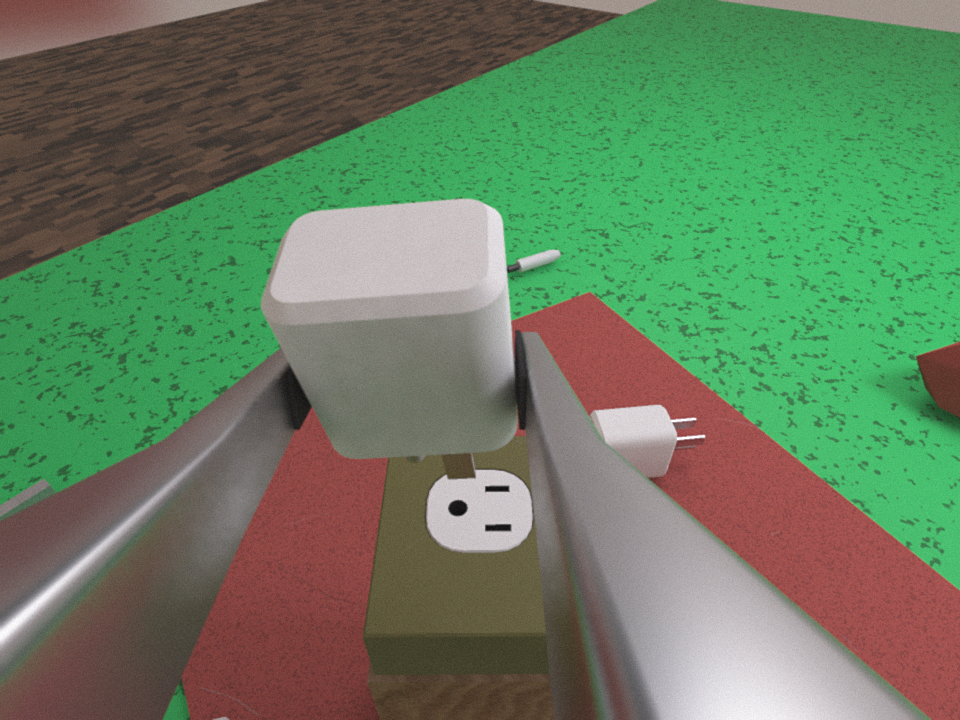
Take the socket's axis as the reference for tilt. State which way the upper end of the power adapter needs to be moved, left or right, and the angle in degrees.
Right, 6 degrees

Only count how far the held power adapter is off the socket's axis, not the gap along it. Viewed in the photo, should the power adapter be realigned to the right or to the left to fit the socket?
Right

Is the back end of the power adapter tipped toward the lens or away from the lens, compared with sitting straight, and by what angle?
Toward the lens, 7°

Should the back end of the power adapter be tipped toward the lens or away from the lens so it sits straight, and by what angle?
Away from the lens, 7°

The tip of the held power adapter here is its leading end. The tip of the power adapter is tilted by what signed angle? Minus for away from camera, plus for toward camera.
-7°

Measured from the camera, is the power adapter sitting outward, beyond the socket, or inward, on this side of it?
Inward

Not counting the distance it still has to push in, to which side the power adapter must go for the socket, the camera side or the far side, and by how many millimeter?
To the far side, 6.1 mm.
